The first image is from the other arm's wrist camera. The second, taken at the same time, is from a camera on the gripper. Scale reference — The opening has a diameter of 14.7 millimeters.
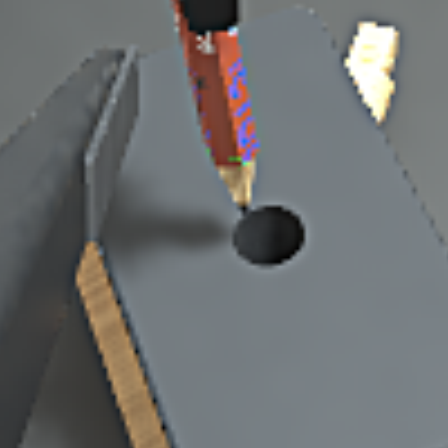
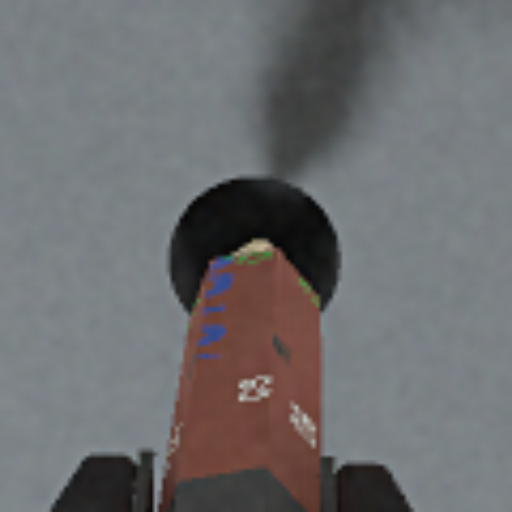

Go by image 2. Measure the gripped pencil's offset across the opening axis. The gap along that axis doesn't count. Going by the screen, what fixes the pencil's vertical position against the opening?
Bring it lower

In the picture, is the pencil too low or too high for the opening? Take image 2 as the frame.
It's too high in the picture.
